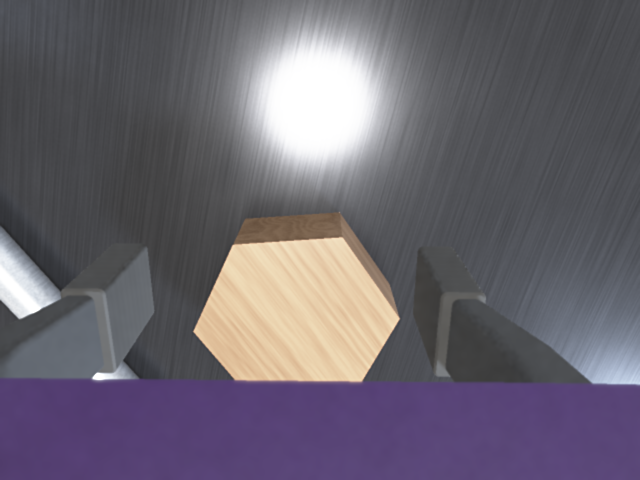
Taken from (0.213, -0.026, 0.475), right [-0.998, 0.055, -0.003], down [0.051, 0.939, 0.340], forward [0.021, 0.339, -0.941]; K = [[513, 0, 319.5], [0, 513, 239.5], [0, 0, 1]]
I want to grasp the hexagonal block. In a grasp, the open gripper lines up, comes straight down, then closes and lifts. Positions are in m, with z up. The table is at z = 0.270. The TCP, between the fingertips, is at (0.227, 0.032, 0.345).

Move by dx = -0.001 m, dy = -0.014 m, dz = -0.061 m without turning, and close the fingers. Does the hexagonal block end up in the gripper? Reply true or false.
false

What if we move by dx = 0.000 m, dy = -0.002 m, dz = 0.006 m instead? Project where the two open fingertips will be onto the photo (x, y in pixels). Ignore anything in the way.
(143, 280) and (418, 282)

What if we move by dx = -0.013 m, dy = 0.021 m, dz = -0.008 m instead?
(214, 329) and (454, 331)

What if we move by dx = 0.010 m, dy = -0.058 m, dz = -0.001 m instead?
(71, 61) and (373, 64)

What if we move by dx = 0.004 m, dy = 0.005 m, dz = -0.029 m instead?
(168, 256) and (386, 258)

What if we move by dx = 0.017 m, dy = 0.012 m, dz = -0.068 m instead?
(167, 241) and (345, 242)

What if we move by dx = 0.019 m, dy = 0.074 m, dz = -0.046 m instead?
(170, 399) and (348, 401)

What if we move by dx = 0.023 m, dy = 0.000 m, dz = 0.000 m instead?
(69, 283) and (332, 286)
